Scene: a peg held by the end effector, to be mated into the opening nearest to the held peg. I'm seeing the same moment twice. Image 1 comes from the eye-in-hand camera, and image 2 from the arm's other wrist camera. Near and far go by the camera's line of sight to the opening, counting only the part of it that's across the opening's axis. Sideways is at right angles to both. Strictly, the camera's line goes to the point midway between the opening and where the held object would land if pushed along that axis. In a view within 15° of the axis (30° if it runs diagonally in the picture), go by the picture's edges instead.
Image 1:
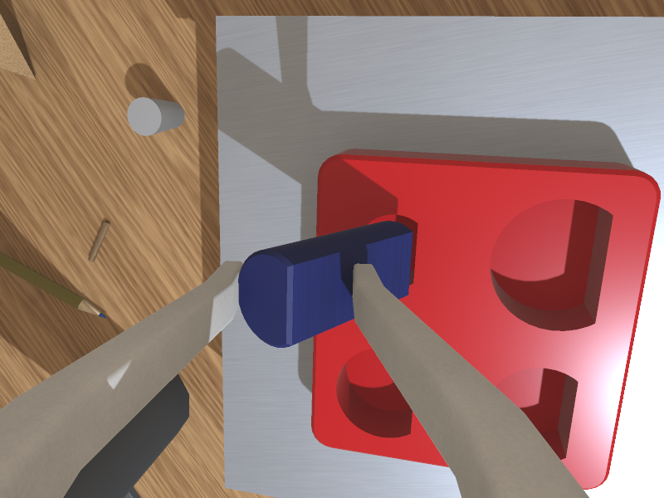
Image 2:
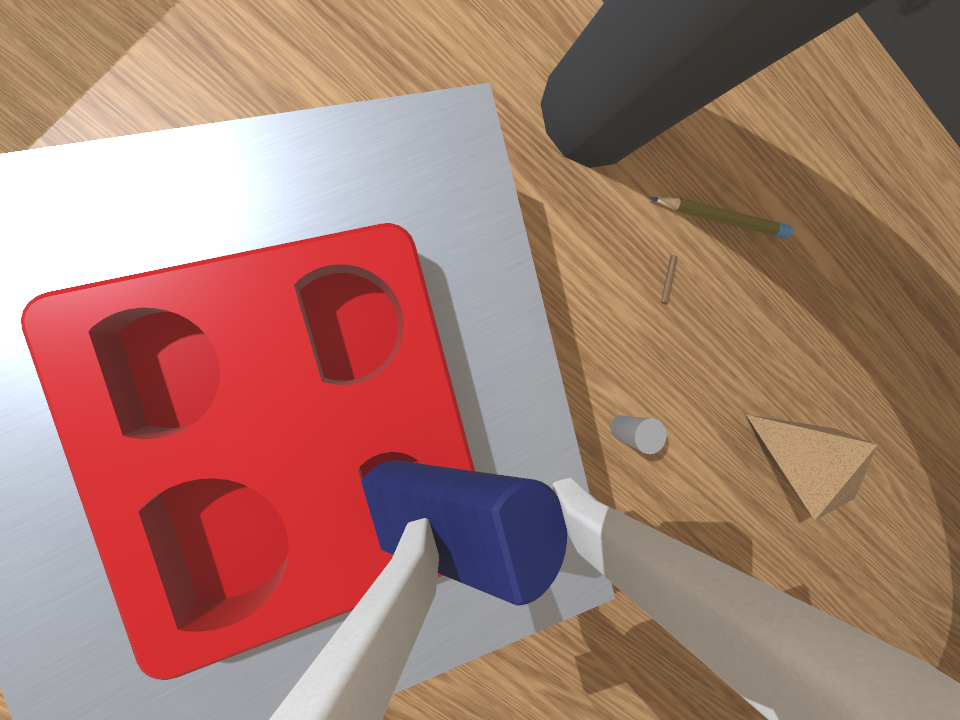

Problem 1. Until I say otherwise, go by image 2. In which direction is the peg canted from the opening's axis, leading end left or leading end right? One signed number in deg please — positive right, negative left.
-26
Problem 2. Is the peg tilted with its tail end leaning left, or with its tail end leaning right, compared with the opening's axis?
Right
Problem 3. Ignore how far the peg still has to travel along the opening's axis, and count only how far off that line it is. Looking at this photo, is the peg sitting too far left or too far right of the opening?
It's sitting too far left.
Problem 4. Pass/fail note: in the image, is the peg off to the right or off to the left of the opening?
Off to the left
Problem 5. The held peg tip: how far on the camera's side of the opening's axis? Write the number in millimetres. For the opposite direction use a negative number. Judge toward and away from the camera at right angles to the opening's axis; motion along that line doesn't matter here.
-0.2
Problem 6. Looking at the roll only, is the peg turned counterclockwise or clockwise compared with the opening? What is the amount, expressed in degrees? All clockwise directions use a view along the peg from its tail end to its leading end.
1 degree counterclockwise
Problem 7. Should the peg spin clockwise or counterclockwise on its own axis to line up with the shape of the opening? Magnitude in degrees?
1 degree clockwise
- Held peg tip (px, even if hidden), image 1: x=393, y=258
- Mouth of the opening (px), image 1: x=393, y=251
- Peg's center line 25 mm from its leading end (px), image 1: x=353, y=272
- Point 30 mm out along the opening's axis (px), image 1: x=383, y=273
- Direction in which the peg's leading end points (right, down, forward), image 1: [0.64, -0.17, 0.75]
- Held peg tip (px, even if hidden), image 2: x=390, y=504
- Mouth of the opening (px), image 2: x=390, y=493
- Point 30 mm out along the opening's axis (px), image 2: x=399, y=520
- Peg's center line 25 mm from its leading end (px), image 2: x=432, y=515
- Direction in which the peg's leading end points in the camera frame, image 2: [-0.65, 0.07, 0.76]
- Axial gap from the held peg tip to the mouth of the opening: 11.0 mm
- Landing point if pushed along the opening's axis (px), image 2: x=388, y=495
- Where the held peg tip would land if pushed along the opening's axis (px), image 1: x=396, y=251
